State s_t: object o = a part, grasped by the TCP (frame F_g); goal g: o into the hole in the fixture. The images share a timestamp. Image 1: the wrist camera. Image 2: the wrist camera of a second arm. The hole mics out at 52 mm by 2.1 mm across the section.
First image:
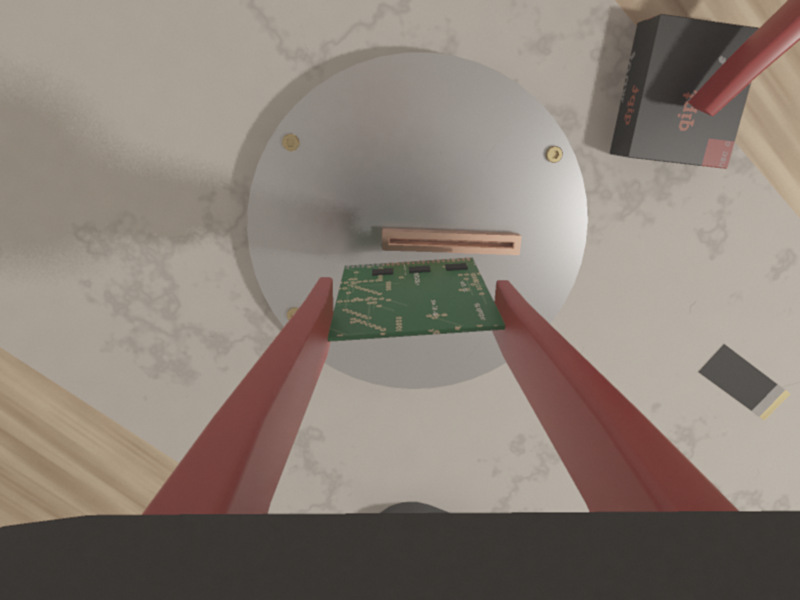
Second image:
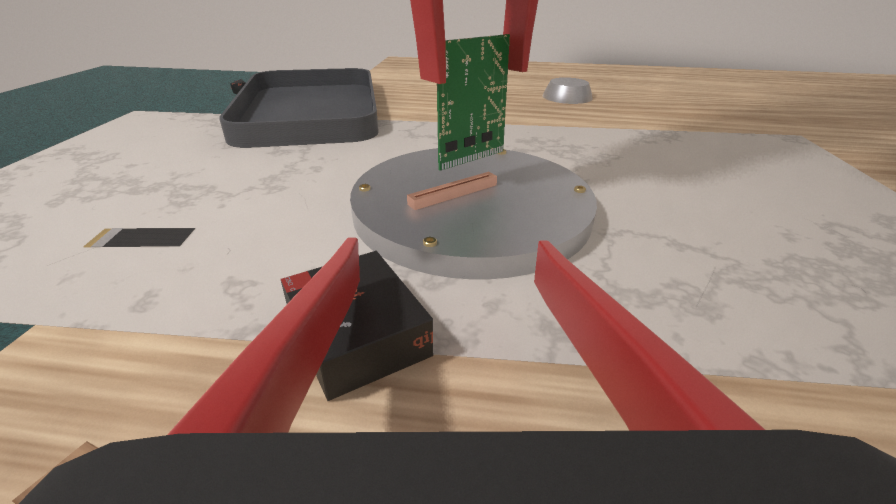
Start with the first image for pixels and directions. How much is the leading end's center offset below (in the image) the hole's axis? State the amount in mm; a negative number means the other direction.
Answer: 5.9

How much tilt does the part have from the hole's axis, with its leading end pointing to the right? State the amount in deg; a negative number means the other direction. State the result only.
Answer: 1

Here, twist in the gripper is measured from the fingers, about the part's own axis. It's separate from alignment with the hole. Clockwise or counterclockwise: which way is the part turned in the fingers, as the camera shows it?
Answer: counterclockwise

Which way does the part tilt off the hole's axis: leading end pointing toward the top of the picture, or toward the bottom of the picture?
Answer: Up

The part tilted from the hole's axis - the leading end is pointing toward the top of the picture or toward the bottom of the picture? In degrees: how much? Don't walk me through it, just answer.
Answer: 3 degrees up

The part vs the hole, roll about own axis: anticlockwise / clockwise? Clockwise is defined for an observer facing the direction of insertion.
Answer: Anticlockwise

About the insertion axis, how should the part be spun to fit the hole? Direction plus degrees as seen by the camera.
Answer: CW 6°
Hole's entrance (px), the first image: (451, 243)
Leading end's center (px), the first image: (408, 263)
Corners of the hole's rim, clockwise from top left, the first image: (389, 238), (513, 242), (512, 247), (389, 243)
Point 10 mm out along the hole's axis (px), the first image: (455, 248)
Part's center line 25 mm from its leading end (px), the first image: (411, 284)
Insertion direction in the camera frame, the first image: [-0.06, -0.31, 0.95]
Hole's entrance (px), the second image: (453, 185)
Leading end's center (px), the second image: (472, 160)
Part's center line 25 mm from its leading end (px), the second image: (473, 118)
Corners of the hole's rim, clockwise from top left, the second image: (414, 195), (487, 174), (490, 175), (416, 196)
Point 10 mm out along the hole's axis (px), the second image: (454, 168)
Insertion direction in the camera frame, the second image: [-0.01, 0.83, 0.55]
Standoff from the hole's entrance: 8.7 mm
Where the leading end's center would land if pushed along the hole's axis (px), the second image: (471, 174)
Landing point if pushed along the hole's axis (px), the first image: (407, 257)

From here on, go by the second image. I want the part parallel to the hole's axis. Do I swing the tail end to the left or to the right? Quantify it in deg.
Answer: 1 degree right

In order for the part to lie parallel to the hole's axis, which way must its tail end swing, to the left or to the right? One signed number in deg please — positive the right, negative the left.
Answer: 1
